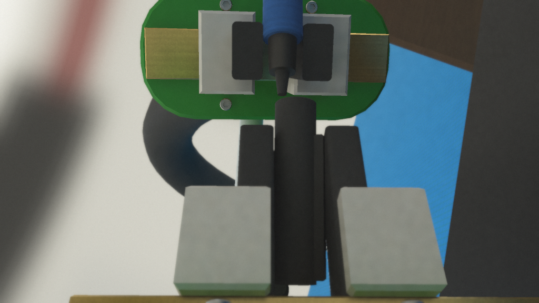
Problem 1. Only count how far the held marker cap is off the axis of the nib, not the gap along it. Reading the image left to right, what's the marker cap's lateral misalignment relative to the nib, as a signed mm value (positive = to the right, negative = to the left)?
+4 mm
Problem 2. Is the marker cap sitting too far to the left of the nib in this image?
No
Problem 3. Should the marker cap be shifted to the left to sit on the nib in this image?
Yes
